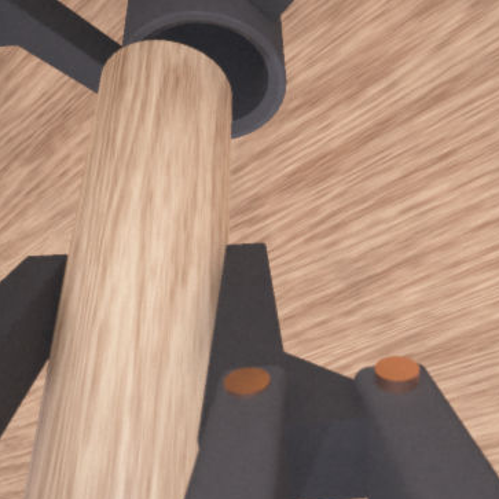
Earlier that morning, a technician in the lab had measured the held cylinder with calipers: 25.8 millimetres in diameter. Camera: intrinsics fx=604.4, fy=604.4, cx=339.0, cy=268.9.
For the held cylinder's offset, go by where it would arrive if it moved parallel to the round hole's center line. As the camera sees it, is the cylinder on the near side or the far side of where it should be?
the far side
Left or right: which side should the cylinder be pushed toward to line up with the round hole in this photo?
right
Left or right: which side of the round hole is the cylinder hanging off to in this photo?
left
